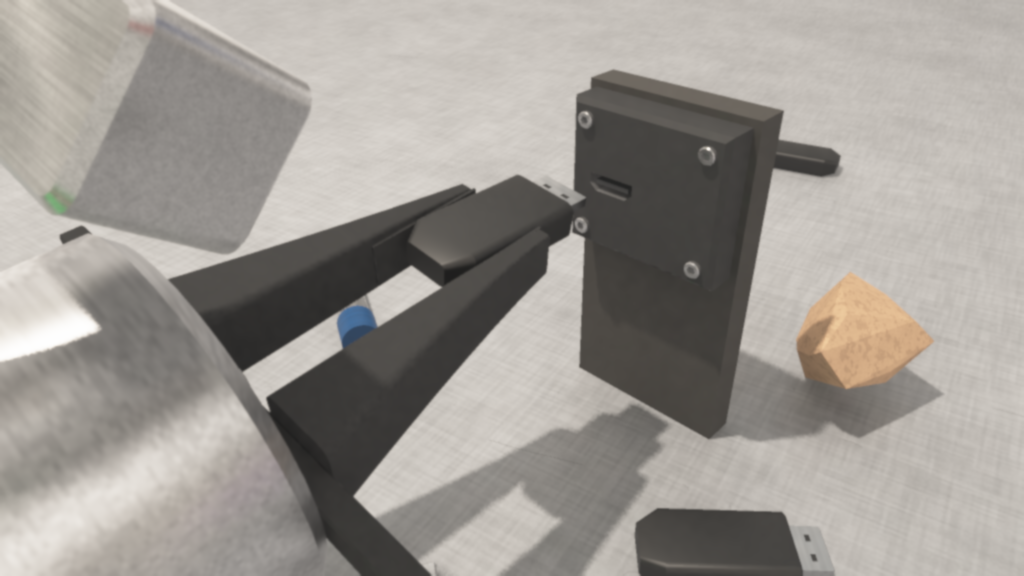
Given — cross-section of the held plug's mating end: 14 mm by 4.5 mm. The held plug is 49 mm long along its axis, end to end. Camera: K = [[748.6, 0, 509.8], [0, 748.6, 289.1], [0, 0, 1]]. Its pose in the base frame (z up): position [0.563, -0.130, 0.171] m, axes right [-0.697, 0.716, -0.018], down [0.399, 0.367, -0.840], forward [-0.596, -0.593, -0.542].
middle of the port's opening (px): (610, 187)
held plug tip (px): (565, 193)
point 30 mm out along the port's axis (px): (538, 224)
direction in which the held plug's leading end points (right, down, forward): [0.70, -0.41, 0.59]
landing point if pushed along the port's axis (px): (607, 172)
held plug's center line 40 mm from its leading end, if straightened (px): (453, 248)
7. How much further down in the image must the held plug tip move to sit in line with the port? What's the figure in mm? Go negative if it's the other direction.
4
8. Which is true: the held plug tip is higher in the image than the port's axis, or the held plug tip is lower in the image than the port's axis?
higher
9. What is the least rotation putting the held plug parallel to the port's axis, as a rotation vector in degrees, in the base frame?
[0, -1, 0]
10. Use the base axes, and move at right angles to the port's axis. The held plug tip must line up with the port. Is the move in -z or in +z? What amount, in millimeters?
-z, 4 mm
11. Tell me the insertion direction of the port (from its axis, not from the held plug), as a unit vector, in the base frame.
[-1.00, 0.00, 0.00]
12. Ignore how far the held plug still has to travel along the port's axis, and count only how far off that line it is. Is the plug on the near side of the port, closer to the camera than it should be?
Yes
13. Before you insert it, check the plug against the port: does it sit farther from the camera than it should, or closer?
Closer
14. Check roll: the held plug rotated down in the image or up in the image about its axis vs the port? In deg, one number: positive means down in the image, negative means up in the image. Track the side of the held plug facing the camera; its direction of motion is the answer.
9
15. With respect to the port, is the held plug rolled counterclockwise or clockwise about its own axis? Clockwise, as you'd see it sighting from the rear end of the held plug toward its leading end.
clockwise
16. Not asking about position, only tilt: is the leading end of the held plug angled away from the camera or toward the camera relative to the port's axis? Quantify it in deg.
0°
